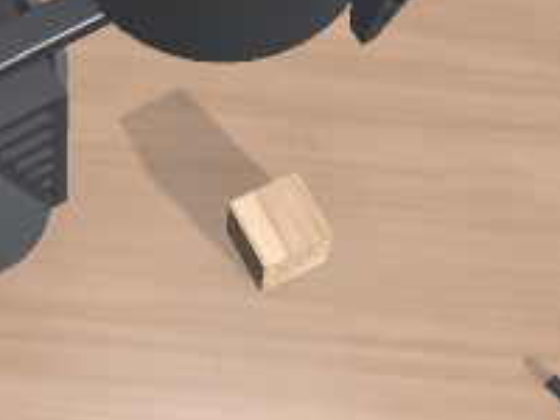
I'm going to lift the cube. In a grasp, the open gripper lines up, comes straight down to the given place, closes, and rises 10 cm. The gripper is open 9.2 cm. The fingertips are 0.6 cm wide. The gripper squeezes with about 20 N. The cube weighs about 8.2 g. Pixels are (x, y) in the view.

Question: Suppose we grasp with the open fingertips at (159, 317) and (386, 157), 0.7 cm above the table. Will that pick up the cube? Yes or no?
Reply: Yes
